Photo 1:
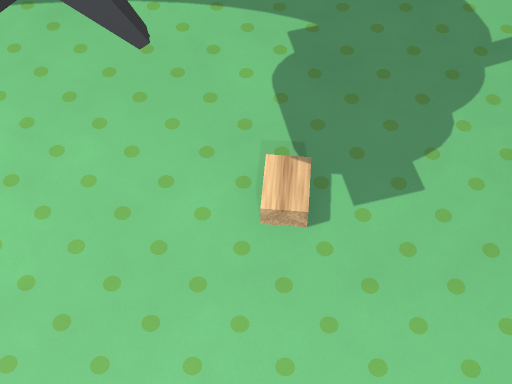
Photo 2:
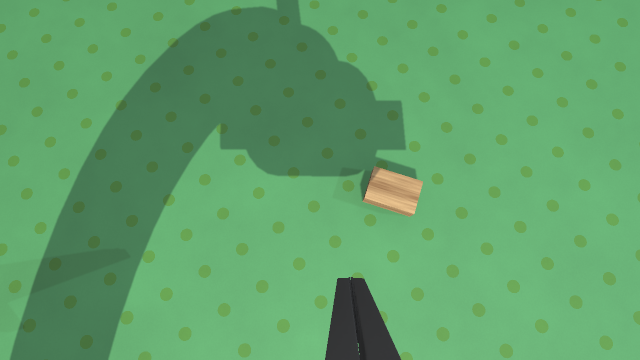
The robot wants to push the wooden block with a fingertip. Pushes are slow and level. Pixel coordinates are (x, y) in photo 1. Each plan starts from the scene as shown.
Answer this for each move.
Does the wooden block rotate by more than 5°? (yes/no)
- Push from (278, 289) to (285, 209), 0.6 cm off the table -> no
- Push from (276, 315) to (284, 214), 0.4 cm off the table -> no
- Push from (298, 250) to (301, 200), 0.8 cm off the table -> yes
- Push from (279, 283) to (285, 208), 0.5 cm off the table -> no
